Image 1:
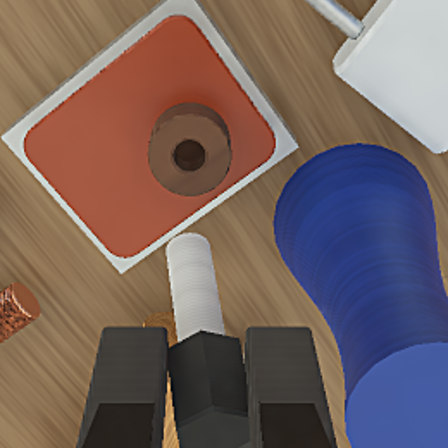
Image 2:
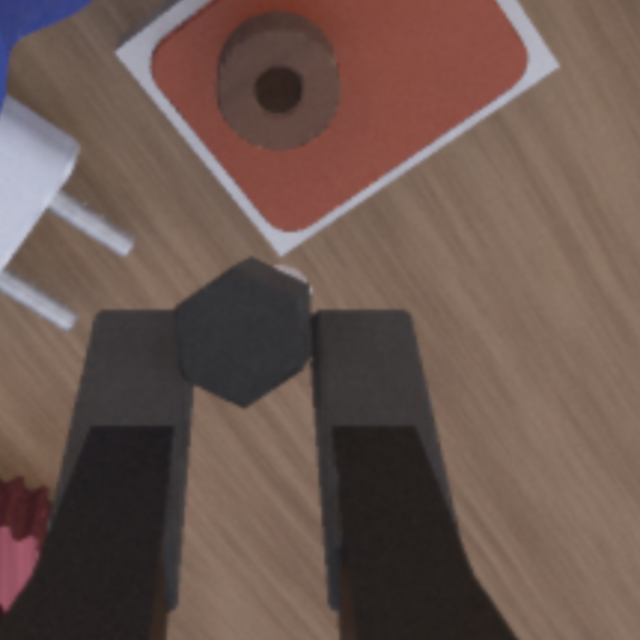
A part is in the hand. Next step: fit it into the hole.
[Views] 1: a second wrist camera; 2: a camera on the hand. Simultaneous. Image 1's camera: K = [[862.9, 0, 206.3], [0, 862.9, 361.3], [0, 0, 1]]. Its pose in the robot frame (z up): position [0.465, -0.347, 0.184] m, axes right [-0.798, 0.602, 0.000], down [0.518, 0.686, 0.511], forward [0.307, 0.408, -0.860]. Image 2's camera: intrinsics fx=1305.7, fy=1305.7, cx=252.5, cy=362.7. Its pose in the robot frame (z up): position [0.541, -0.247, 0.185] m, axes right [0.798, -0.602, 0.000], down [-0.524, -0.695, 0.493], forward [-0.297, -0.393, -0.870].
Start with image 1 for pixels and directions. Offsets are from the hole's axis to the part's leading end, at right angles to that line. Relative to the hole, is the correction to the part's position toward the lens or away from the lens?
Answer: Away from the lens
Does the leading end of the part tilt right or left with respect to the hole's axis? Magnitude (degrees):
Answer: 8 degrees left
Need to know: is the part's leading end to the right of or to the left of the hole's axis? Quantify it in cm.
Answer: 0.06 cm right
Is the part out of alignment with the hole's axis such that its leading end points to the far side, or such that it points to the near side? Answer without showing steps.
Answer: near side
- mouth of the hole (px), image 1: (189, 156)
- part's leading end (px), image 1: (188, 249)
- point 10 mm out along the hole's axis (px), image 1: (188, 170)
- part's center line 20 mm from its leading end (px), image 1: (202, 340)
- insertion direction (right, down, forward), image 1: [0.00, -0.51, 0.86]
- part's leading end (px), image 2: (280, 297)
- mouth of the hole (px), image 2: (278, 91)
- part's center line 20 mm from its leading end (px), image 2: (260, 316)
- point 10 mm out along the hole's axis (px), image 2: (279, 112)
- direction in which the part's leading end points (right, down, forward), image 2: [0.12, -0.15, 0.98]
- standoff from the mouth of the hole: 6.38 cm
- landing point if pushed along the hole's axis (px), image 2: (272, 116)
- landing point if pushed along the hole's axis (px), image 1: (193, 139)
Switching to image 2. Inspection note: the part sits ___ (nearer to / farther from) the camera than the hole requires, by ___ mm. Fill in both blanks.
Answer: Farther from, 4.0 mm
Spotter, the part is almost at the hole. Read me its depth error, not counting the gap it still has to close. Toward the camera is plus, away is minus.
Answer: -4.0 mm
